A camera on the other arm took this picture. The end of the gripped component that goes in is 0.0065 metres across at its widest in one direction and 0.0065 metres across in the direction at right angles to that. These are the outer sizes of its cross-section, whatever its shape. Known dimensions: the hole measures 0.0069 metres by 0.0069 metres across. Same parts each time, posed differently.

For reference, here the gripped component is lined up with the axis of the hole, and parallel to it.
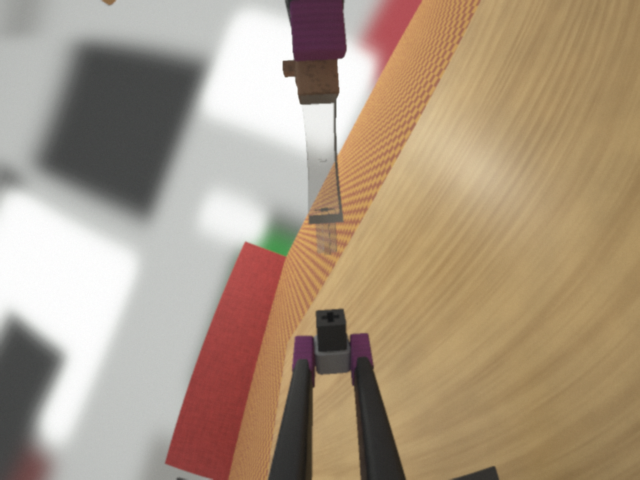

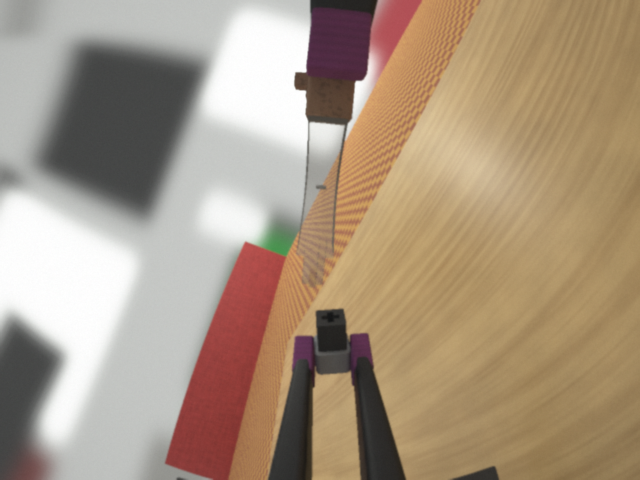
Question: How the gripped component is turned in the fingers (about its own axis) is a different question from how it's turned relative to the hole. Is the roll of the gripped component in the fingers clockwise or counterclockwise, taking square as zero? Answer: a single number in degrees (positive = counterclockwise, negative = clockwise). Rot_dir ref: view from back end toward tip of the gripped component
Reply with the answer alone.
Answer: 0
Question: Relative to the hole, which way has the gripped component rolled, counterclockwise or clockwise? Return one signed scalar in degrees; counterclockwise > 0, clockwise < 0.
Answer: -2
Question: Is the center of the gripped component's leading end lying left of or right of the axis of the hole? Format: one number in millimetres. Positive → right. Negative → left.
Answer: -5.6
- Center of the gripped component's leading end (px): [312, 282]
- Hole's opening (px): [330, 317]
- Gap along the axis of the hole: 18.7 mm

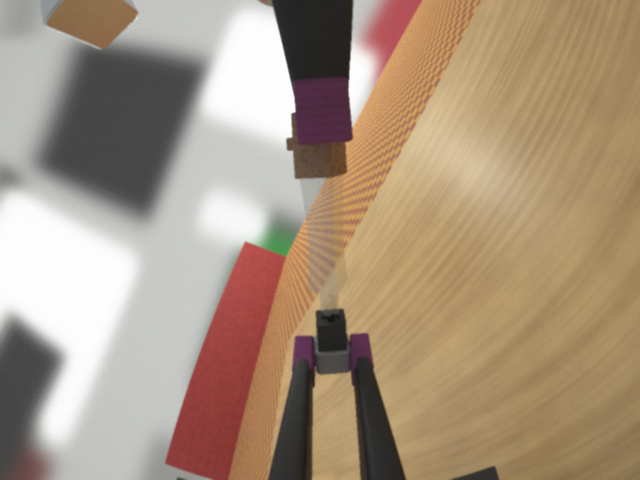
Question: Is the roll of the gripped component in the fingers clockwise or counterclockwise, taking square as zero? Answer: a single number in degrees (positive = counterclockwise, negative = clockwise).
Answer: -21
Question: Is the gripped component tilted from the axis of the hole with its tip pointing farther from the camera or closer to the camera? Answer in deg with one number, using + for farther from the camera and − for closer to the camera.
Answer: 0
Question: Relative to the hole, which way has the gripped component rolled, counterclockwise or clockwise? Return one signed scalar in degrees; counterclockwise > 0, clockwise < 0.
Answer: -21
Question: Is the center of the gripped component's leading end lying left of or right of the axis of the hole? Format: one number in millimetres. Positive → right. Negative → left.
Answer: 0.0
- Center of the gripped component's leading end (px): [330, 311]
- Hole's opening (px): [330, 317]
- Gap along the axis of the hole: 1.6 mm

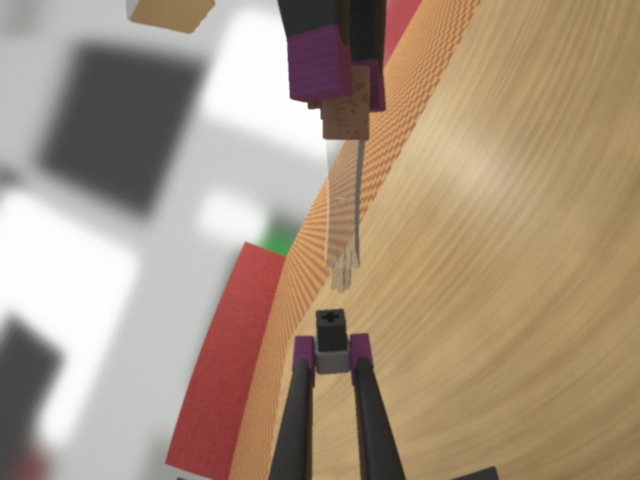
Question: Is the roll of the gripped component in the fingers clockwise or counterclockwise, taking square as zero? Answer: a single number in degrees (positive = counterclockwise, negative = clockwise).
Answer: +30
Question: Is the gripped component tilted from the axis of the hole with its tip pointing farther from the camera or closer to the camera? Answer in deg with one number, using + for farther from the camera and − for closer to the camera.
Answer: +5
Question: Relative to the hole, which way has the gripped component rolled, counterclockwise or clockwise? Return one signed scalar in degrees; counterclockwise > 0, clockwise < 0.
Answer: -2
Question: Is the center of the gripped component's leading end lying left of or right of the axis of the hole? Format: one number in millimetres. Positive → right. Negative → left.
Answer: +4.0
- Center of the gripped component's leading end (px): [340, 288]
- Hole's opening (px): [330, 317]
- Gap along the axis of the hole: 12.9 mm

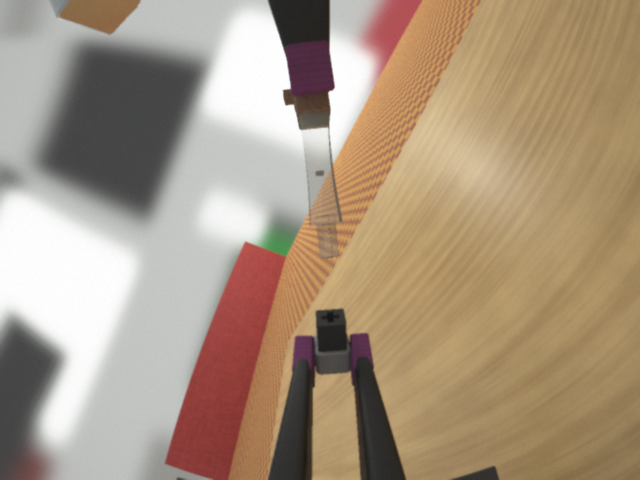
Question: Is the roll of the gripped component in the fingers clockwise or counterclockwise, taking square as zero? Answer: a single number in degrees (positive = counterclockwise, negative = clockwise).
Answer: 0
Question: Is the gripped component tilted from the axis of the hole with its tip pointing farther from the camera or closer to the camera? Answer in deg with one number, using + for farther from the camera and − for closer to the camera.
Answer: -16
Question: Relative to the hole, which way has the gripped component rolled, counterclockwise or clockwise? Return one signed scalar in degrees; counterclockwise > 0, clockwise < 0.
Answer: 0
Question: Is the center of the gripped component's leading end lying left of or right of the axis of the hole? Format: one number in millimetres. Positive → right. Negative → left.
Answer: +0.7
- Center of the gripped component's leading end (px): [329, 257]
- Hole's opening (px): [330, 317]
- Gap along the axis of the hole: 23.5 mm
